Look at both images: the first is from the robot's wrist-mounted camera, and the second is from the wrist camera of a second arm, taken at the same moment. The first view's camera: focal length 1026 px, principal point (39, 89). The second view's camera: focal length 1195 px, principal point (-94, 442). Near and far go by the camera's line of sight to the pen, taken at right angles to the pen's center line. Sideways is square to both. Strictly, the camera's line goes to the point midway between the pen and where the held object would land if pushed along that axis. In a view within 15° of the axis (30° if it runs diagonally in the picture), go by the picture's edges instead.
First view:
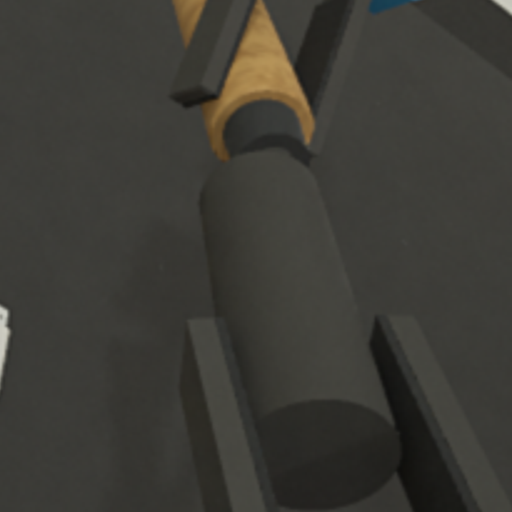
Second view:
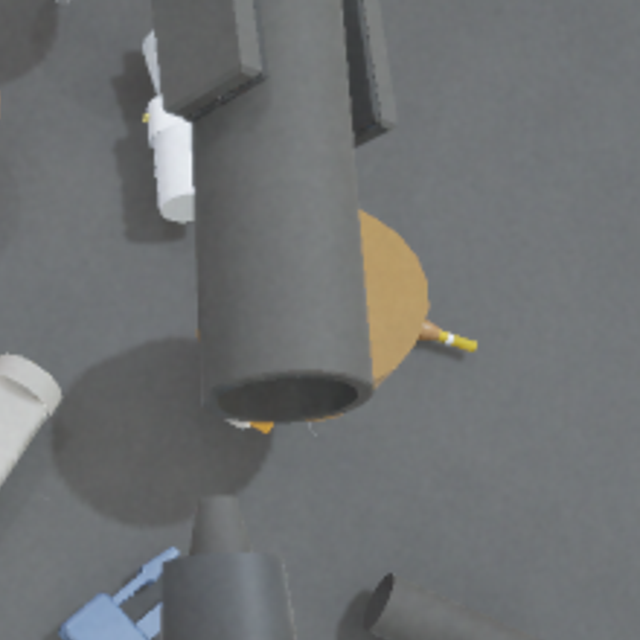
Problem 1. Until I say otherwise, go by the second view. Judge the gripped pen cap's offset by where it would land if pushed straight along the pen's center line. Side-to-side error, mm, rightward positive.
9 mm
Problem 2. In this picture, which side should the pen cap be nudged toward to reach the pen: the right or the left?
It should be nudged toward the left.
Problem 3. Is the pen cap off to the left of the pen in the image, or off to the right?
It's off to the right.
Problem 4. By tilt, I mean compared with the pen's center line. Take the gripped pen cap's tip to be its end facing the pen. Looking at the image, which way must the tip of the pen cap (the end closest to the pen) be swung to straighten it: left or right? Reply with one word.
right
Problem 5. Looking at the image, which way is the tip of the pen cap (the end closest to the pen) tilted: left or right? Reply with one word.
left
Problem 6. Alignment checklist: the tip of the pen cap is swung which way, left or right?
left
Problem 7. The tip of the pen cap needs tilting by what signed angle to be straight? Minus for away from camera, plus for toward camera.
-2°
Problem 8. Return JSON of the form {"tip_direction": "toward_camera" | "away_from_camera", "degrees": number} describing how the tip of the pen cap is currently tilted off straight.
{"tip_direction": "toward_camera", "degrees": 2}
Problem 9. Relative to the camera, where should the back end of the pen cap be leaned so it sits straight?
Toward the camera
